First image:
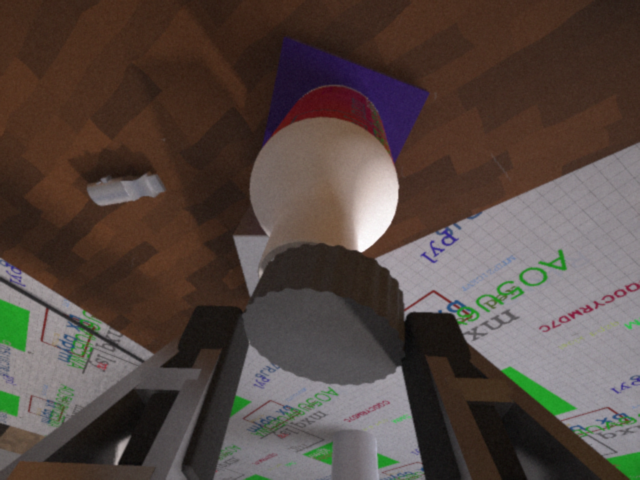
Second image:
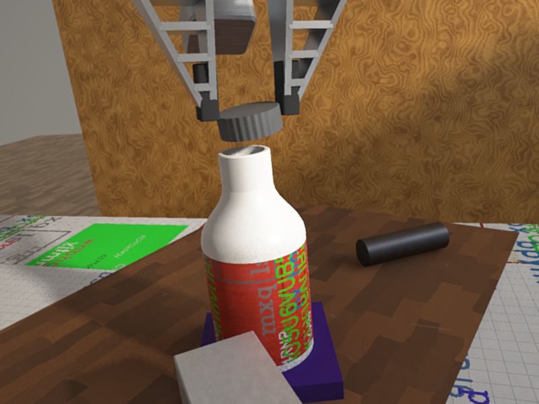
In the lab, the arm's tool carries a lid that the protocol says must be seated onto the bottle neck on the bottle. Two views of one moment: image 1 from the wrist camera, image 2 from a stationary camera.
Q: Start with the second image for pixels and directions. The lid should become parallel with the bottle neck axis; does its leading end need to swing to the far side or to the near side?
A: near side
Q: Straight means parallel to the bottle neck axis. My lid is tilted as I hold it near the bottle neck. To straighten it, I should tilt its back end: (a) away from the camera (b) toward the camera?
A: a
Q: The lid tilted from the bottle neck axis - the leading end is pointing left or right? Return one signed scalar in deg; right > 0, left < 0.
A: 5
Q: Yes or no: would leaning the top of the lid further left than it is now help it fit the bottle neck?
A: no
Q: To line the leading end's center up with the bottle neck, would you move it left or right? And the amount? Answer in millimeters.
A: 4.8 mm left
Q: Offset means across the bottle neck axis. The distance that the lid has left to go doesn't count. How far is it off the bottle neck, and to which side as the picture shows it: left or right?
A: 4.8 mm to the right
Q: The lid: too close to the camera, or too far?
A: Too far
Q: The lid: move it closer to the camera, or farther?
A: Closer
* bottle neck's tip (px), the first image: (307,281)
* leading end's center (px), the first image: (330,298)
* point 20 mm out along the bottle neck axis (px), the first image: (294,356)
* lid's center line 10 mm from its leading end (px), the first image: (320,339)
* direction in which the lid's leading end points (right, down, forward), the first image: [0.20, -0.62, 0.76]
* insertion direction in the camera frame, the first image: [0.09, -0.59, 0.80]
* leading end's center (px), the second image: (251,131)
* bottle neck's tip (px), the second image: (243,150)
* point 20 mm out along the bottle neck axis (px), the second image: (238,108)
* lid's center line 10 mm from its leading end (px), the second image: (247,111)
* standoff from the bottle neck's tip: 7.8 mm
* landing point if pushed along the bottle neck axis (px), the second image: (253,147)
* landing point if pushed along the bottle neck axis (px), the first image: (332,273)
